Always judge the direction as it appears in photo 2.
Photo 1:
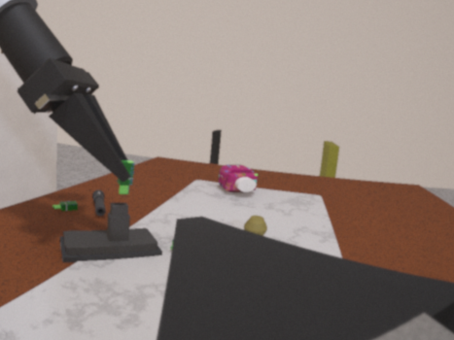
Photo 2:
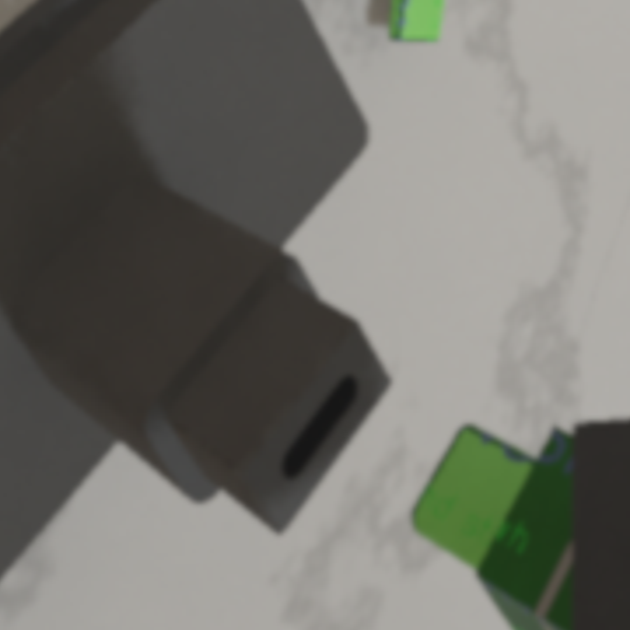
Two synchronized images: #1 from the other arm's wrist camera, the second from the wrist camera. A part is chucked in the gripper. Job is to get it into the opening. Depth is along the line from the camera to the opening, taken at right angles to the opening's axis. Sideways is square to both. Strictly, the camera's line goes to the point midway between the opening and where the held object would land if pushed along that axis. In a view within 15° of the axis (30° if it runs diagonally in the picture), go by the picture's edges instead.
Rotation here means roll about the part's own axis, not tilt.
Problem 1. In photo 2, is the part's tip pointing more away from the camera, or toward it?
Away
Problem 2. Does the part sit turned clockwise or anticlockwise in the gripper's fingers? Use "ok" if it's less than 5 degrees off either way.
Anticlockwise
